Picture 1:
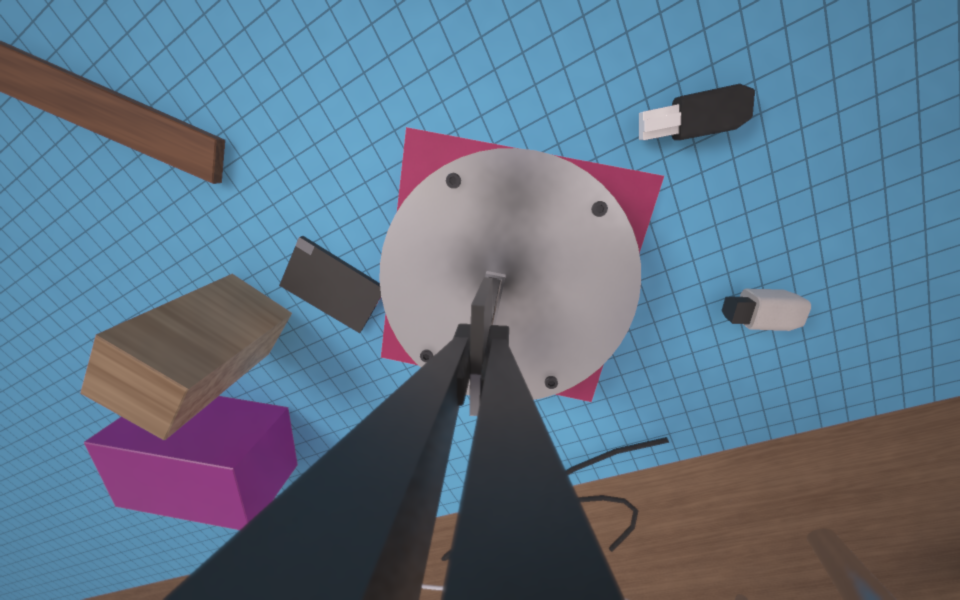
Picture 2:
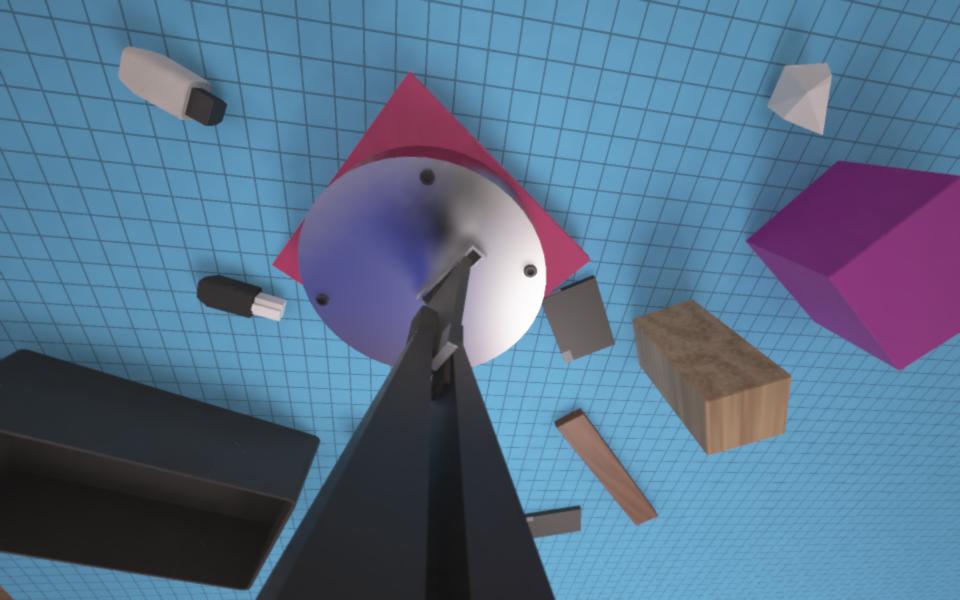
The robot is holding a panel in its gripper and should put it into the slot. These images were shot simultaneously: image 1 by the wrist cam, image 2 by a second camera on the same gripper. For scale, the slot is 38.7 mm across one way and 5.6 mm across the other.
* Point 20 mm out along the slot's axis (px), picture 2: (446,302)
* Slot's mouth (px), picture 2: (450,279)
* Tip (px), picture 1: (487,316)
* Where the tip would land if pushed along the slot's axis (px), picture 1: (487,314)
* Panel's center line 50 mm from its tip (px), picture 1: (478,354)
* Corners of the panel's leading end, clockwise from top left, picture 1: (483,277), (492,277), (490,353), (482,353)
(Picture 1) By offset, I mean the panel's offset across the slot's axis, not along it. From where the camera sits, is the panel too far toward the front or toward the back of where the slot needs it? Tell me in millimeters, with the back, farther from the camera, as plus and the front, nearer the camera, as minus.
-1.5 mm
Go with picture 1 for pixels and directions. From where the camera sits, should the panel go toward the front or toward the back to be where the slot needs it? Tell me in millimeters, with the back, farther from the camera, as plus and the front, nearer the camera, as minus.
+1.5 mm
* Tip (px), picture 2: (447,284)
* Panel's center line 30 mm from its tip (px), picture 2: (437,324)
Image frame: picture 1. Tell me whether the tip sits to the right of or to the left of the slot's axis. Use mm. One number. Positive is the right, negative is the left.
0.1
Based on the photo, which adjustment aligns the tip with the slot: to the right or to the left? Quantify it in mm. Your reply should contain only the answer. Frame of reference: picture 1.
Left, 0.1 mm
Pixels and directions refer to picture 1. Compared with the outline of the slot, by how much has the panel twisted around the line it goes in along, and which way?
Anticlockwise, 10°.
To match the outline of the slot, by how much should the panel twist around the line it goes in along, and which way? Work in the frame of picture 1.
Clockwise, 10°.
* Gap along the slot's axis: 2.9 mm
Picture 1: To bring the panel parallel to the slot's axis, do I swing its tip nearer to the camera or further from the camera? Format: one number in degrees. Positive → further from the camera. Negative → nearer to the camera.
-5
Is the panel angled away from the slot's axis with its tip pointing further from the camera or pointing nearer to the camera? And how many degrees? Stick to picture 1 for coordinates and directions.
Further, 5 degrees
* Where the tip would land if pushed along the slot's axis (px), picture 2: (448,281)
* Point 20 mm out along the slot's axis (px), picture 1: (483,332)
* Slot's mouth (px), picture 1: (486,317)
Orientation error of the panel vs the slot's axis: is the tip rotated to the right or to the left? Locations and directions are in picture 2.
Right
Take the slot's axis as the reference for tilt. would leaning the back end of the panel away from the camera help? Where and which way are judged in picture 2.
no
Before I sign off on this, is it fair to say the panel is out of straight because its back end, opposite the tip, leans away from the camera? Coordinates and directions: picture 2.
Yes
